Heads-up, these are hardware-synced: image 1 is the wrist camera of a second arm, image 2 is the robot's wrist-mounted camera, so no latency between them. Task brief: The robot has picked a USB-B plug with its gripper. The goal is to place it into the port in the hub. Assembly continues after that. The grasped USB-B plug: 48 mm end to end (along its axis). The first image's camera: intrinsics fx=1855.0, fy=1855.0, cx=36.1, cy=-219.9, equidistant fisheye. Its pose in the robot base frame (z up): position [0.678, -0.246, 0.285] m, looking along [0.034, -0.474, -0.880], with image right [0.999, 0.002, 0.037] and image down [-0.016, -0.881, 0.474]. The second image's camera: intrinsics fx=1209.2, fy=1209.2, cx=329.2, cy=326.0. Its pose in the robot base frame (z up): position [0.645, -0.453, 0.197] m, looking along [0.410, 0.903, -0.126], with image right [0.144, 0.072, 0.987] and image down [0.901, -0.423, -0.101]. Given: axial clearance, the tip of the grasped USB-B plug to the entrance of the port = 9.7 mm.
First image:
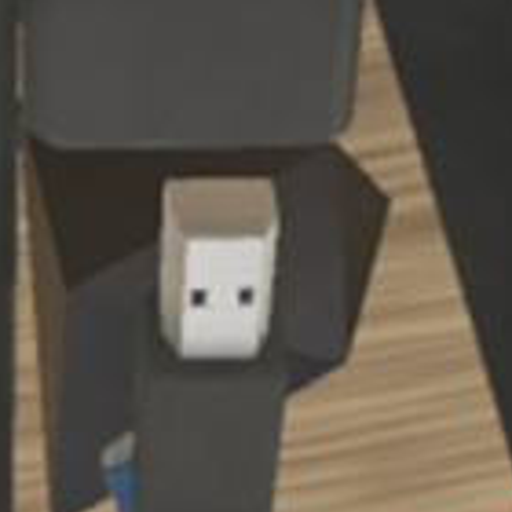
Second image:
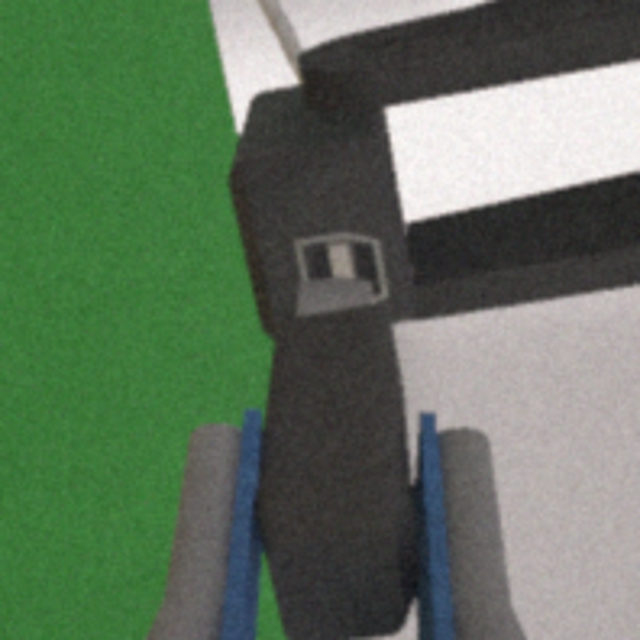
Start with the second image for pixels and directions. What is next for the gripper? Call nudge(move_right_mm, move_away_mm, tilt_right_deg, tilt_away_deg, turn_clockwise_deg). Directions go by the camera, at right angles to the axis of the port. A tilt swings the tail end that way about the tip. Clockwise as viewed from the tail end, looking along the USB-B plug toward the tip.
nudge(0.3, -0.2, 0, 0, 0)
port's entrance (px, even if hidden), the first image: (228,102)
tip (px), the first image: (222,207)
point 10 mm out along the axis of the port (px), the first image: (221,212)
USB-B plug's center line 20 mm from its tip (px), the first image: (208,400)
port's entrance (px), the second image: (343,274)
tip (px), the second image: (340,310)
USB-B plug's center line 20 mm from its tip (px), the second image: (339,400)
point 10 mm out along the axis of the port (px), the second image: (343,310)
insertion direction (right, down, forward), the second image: [0.01, -0.42, 0.91]
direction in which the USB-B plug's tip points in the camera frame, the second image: [0.01, -0.42, 0.91]
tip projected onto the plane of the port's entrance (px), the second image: (340,276)
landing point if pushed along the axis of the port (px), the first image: (230,100)

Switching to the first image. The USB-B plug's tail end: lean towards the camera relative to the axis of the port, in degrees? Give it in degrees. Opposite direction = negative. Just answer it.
0
